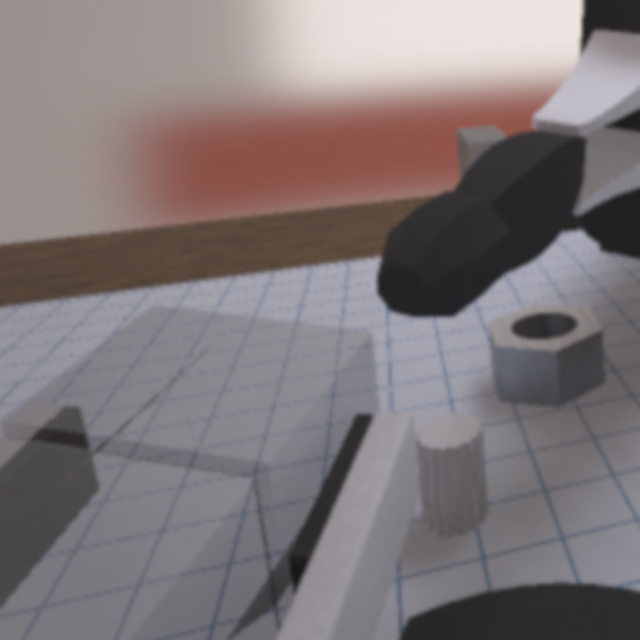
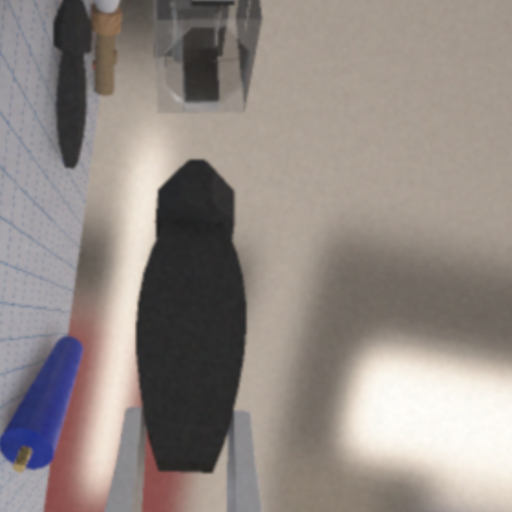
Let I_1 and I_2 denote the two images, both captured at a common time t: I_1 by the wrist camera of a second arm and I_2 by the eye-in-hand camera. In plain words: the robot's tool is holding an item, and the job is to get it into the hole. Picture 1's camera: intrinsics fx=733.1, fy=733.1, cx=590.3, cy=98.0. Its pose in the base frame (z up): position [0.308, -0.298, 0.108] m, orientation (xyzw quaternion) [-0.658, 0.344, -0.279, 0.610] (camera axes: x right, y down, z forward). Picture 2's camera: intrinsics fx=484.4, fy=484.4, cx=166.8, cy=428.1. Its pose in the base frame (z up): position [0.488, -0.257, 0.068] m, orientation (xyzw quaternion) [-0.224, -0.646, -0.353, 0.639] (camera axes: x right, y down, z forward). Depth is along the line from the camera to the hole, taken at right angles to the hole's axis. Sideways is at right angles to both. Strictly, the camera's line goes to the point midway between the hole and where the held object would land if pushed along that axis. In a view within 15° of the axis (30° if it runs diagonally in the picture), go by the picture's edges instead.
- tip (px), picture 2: [196, 174]
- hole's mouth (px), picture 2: [205, 70]
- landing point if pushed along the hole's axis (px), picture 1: [276, 445]
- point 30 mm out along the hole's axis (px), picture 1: [400, 267]
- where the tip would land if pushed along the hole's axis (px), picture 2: [190, 71]
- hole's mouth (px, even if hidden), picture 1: [274, 417]
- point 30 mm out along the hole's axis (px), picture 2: [212, 172]
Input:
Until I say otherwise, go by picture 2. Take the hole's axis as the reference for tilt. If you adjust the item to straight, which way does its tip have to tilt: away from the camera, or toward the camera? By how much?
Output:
Toward the camera, 9 degrees
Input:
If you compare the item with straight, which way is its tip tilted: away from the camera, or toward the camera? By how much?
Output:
Away from the camera, 9 degrees
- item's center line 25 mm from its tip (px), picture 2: [193, 259]
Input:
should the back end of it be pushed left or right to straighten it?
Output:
right
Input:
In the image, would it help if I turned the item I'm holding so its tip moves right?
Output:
No
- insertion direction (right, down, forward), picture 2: [-0.04, -0.97, 0.25]
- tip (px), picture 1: [400, 289]
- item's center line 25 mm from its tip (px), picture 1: [482, 226]
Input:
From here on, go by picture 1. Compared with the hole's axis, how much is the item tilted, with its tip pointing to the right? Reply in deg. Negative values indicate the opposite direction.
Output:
-10
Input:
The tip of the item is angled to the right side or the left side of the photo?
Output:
It is angled to the left side.
